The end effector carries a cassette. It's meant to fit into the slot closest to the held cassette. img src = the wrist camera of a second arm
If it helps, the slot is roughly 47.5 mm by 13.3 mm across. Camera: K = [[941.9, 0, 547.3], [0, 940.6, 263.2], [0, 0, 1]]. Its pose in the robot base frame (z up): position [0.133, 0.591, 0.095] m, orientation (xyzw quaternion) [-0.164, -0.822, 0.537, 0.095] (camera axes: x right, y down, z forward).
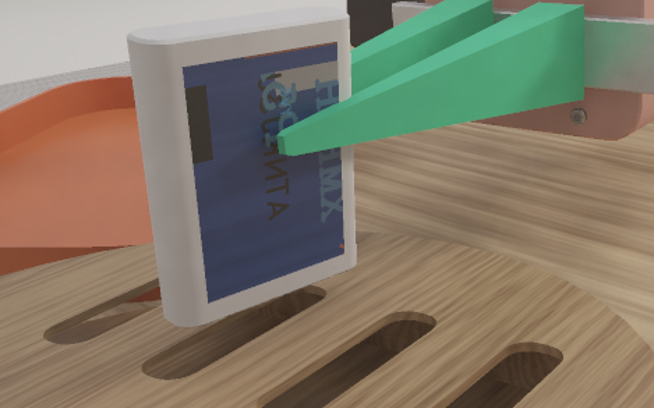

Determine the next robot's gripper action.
Tilt the cassette's top 4° left and 4° farther from the camera, pivoting on its bottom. Twist it 11° counterclockwise, as seen from its top. Move the cassette 7 mm left and 2 mm closer to the camera. Then guide it straight in.

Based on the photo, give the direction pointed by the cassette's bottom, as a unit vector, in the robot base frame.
[0.06, -0.07, -1.00]

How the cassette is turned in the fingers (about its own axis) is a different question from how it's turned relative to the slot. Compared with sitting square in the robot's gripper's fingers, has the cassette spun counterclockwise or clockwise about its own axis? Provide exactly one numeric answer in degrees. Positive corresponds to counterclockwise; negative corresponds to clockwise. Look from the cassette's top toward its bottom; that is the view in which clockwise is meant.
-11

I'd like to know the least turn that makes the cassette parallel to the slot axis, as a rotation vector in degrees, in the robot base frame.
[4, 4, 0]

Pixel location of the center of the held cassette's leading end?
(266, 288)

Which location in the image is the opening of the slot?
(240, 327)

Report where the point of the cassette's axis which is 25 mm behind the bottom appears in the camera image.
(258, 182)

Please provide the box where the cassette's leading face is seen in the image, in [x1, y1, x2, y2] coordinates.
[170, 255, 352, 327]

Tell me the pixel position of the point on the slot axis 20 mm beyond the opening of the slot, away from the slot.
(226, 243)

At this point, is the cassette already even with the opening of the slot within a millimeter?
no

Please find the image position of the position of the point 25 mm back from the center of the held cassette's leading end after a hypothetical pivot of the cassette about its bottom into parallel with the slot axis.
(249, 180)

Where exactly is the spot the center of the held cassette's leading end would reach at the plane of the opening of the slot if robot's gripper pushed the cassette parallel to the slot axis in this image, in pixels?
(271, 319)
